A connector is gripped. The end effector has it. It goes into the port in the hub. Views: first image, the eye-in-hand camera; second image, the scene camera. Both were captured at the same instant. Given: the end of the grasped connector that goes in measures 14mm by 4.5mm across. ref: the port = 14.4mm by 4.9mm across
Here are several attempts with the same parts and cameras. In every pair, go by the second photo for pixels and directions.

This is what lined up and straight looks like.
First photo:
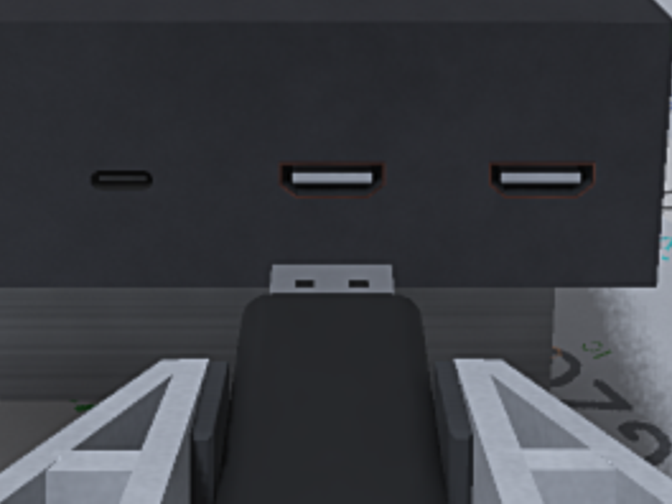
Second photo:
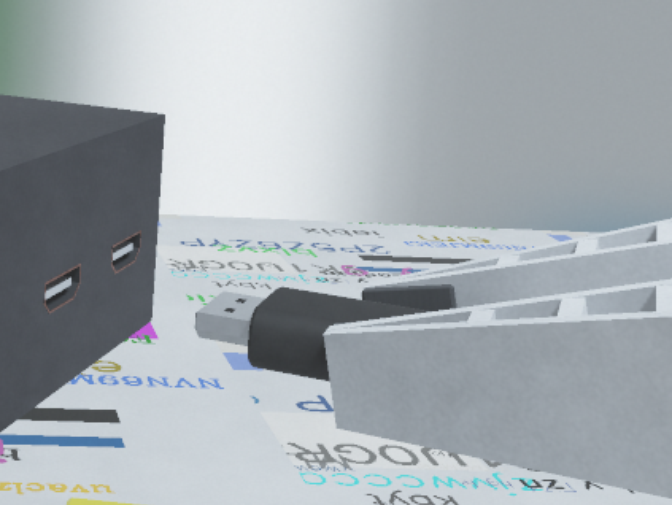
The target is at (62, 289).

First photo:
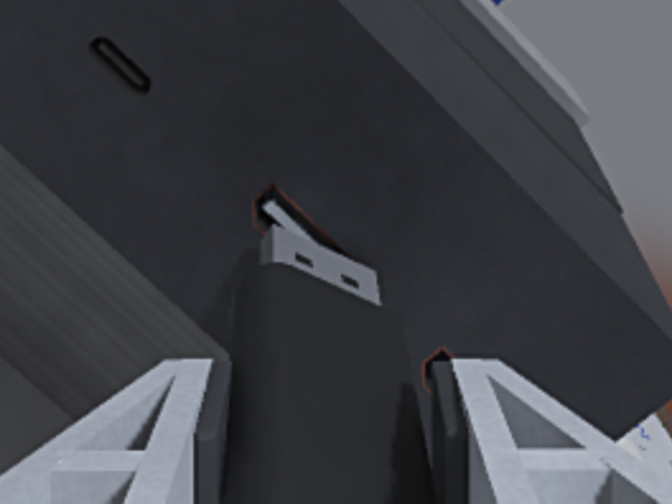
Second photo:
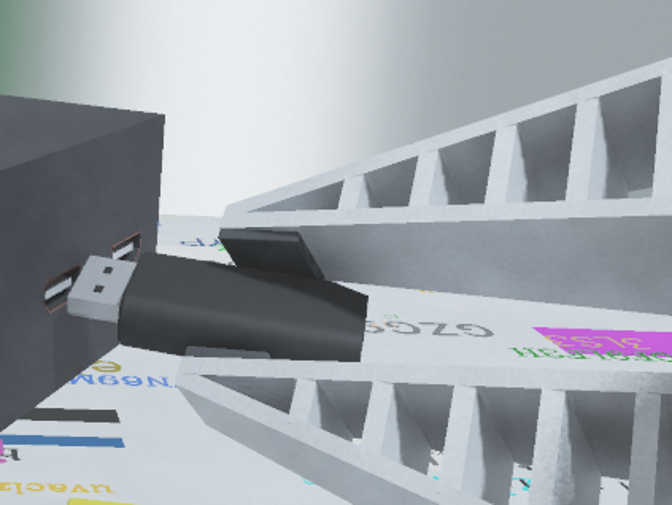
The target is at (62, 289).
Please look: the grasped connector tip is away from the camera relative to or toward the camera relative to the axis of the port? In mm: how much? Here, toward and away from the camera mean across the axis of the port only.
away, 2.4 mm
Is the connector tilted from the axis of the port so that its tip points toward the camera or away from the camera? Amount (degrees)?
toward, 8°

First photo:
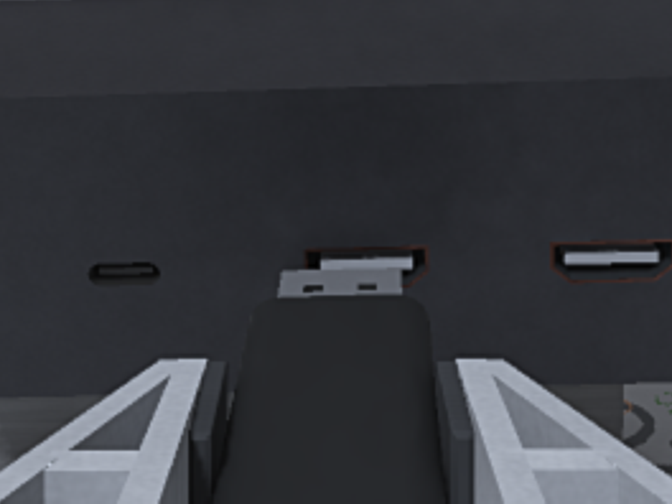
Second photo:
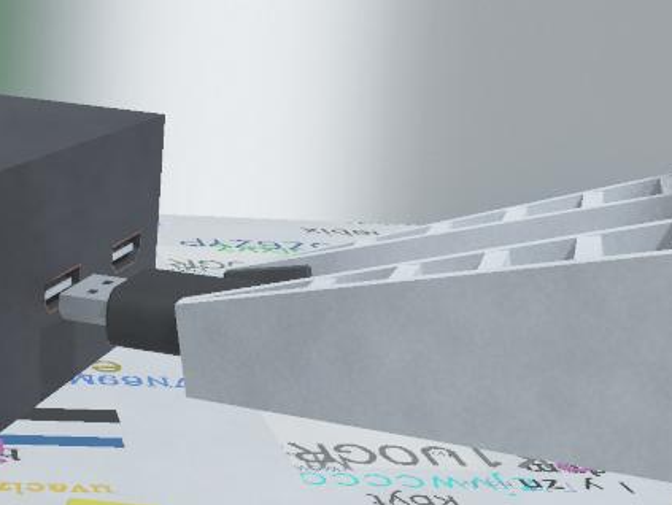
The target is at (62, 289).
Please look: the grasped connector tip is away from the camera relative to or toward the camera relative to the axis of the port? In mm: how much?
toward, 2.8 mm
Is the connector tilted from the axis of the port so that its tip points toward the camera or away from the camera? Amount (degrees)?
away, 1°

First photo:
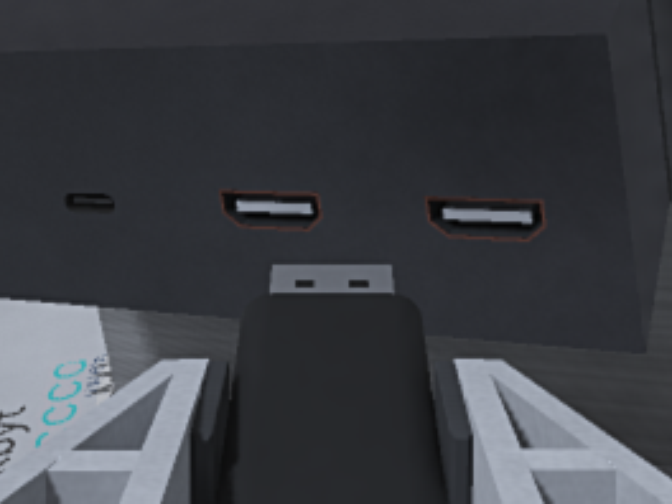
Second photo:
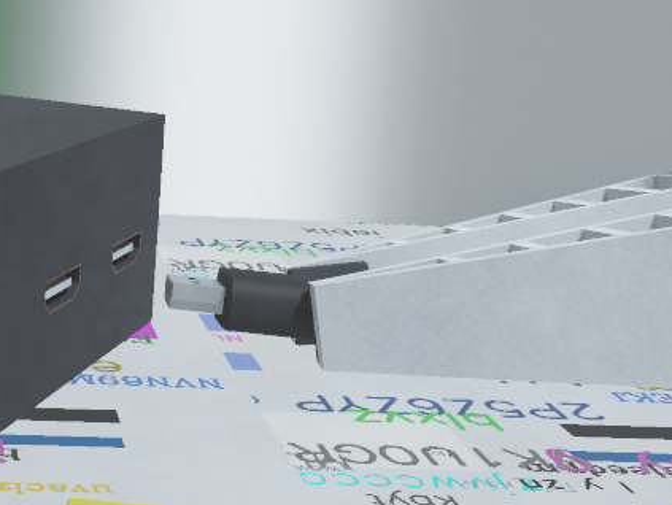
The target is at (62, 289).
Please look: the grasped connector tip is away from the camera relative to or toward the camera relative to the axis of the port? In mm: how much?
away, 13.9 mm
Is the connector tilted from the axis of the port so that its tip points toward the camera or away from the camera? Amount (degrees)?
toward, 21°

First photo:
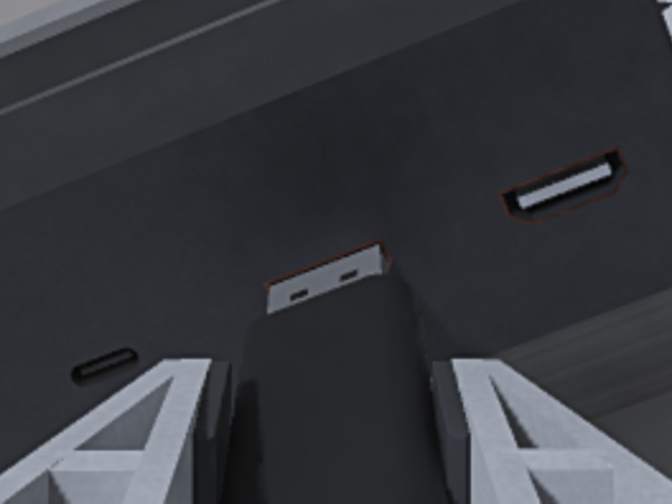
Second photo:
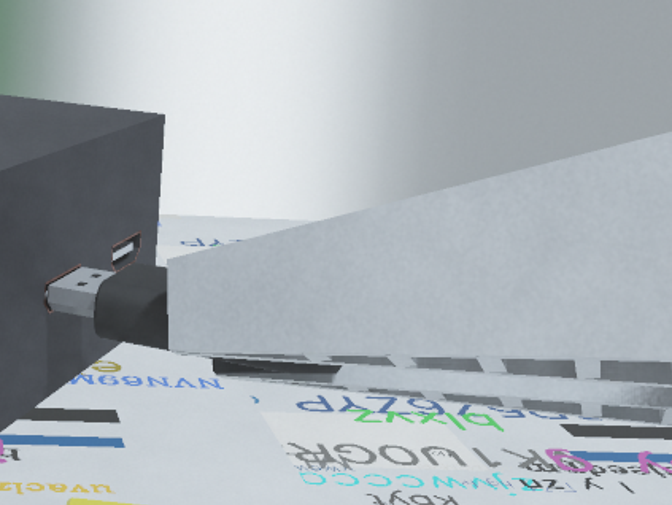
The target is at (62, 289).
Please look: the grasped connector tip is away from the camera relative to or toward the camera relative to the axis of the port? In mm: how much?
away, 0.1 mm
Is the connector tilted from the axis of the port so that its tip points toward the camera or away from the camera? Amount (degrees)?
0°

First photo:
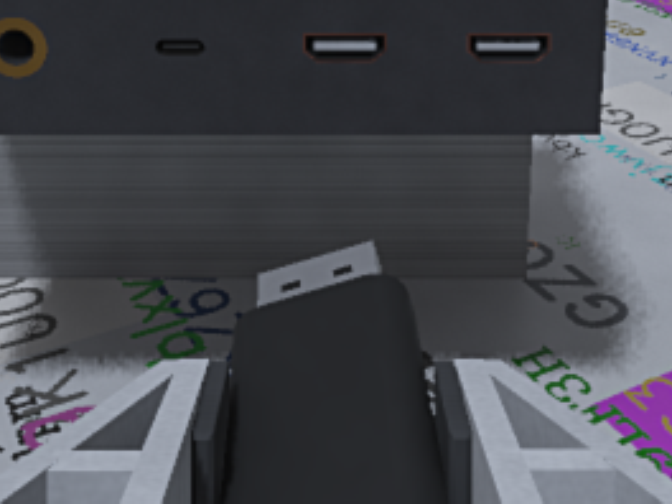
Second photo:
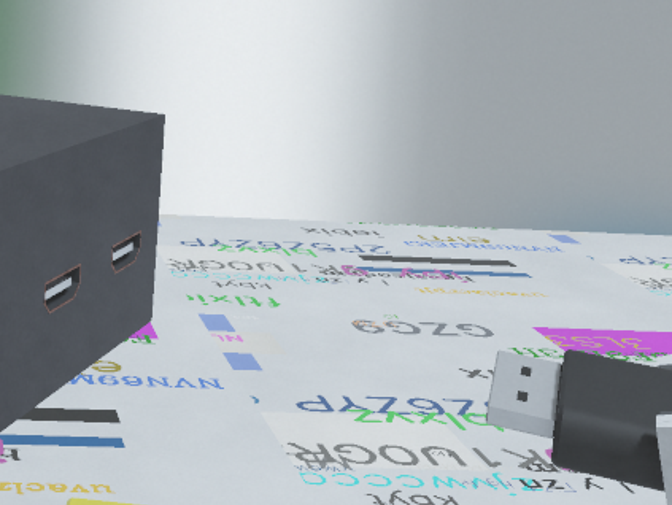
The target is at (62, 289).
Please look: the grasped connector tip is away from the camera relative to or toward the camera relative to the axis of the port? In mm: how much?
toward, 2.6 mm
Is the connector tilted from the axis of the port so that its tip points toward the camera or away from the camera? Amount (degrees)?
toward, 3°
